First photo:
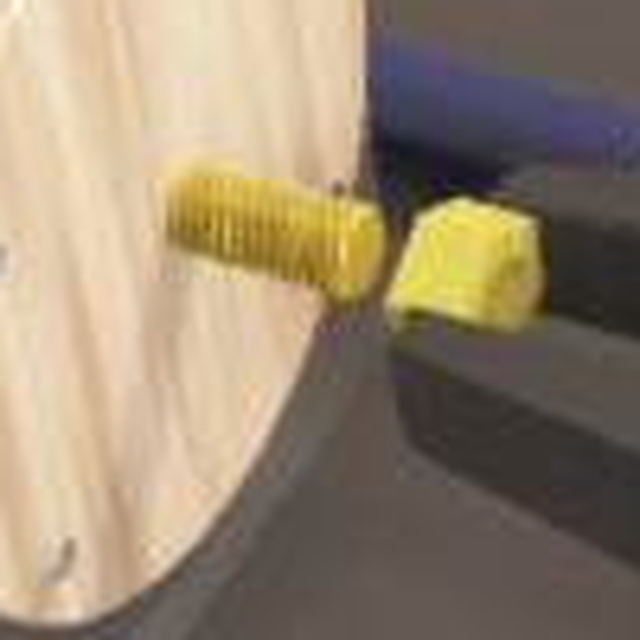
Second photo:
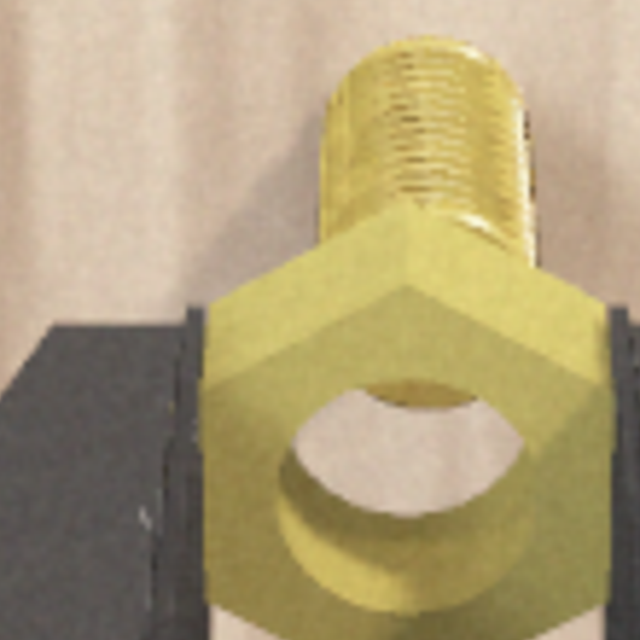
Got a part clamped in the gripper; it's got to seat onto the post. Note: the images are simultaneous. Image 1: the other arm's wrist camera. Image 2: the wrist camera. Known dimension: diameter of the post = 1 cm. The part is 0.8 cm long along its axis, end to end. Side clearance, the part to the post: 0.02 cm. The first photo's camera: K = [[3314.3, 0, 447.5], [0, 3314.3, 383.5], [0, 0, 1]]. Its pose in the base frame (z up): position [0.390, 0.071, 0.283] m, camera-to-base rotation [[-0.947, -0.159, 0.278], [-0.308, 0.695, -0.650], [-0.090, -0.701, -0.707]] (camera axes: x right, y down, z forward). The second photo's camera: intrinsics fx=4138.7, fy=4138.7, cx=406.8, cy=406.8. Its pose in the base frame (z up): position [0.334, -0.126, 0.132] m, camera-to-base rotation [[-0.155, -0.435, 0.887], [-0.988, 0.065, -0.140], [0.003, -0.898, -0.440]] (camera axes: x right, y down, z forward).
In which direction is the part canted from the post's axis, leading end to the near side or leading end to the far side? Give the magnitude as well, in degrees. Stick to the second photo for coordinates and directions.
0 degrees
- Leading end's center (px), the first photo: (426, 283)
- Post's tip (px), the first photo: (362, 254)
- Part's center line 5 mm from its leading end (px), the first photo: (471, 296)
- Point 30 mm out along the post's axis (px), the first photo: (634, 332)
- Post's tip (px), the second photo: (428, 312)
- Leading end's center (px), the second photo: (407, 403)
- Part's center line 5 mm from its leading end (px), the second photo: (407, 457)
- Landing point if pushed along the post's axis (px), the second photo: (407, 324)
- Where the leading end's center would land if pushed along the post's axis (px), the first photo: (358, 264)
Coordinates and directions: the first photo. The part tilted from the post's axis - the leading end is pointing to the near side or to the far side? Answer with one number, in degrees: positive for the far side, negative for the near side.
0
